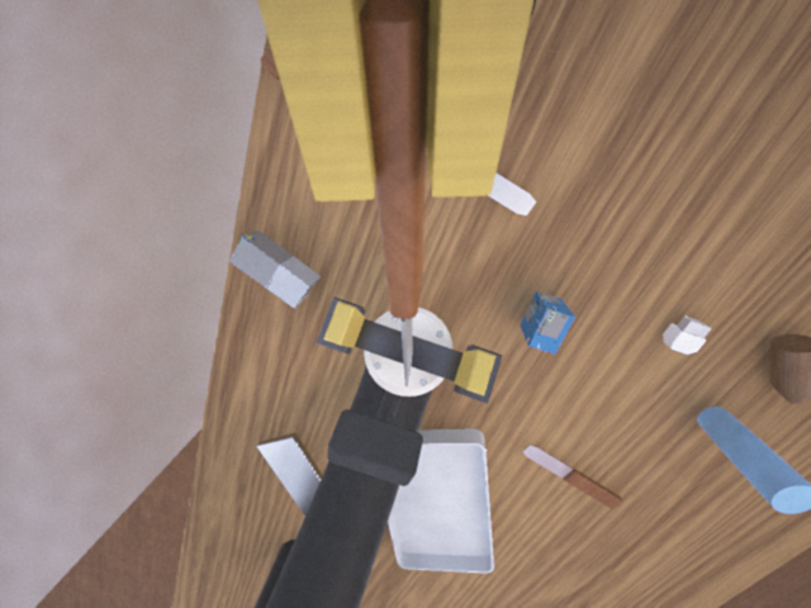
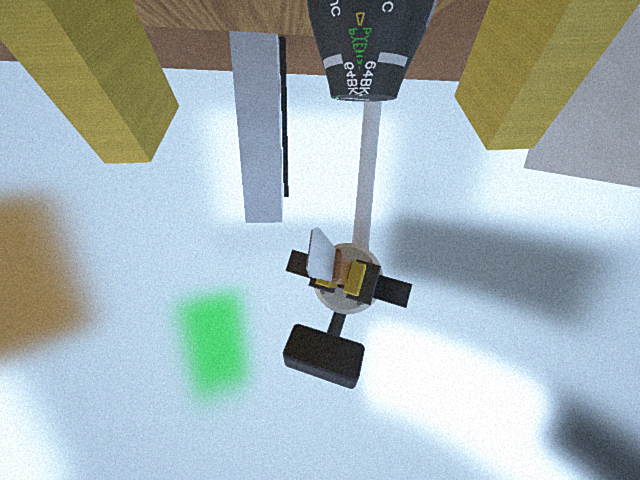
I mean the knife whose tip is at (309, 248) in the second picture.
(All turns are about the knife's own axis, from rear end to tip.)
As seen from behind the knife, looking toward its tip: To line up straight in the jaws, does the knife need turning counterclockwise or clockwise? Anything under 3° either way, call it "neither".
counterclockwise
